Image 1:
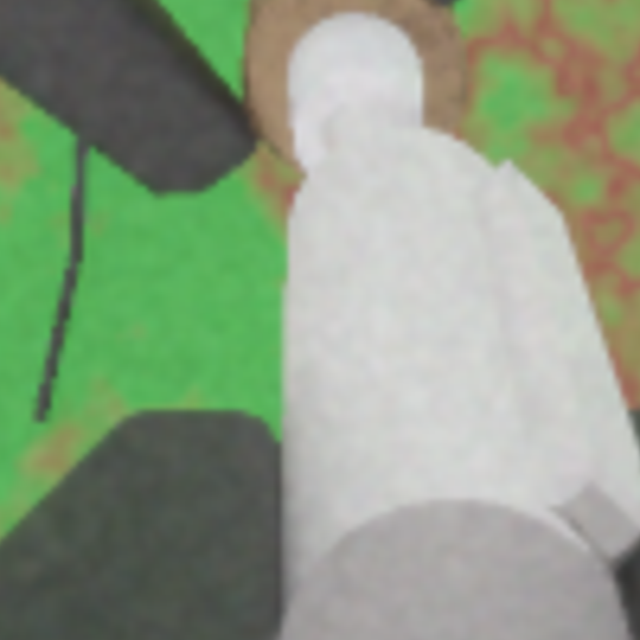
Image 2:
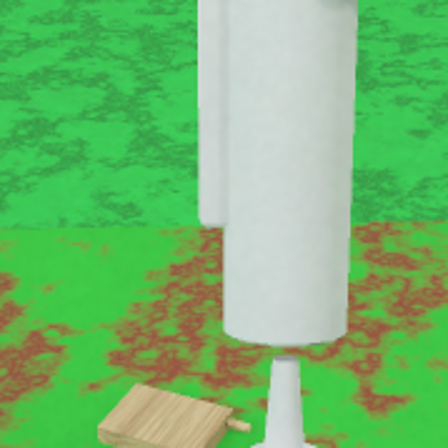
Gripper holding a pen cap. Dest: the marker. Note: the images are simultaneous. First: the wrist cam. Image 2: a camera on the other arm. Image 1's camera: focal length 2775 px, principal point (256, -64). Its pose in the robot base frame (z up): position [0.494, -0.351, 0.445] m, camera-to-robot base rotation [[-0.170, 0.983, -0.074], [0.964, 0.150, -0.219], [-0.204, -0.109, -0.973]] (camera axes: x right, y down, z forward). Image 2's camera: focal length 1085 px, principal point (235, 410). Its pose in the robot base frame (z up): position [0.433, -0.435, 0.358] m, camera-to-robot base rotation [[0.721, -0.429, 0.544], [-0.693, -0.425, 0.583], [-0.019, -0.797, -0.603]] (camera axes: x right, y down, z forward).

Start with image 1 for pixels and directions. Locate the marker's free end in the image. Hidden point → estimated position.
(362, 177)

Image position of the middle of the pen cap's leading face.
(402, 237)

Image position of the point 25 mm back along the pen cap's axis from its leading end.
(421, 396)

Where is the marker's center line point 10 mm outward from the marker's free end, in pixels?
(366, 228)

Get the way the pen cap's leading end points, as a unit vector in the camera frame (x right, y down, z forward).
[0.02, -0.17, 0.98]

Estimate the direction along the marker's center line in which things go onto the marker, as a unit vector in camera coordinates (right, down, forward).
[0.02, -0.17, 0.99]

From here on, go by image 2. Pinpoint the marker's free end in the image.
(285, 358)

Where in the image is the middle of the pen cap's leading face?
(285, 332)

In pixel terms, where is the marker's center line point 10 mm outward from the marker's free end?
(287, 254)

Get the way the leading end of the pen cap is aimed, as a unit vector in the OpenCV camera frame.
[0.00, 0.95, 0.31]

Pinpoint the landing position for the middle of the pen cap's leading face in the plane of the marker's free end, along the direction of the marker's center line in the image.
(284, 349)

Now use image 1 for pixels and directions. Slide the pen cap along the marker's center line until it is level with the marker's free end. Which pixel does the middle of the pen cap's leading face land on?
(401, 228)

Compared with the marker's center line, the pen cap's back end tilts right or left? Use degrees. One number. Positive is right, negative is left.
0

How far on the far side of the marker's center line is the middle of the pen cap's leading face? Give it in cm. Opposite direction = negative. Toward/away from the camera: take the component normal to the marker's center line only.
0.30

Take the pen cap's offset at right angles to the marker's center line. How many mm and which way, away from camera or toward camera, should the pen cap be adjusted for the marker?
3.0 mm toward the camera.

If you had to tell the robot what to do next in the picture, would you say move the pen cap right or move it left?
I'd say move it left.

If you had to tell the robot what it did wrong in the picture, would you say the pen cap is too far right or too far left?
I'd say it's too far right.

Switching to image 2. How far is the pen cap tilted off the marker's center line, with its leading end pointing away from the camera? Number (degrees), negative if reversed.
0
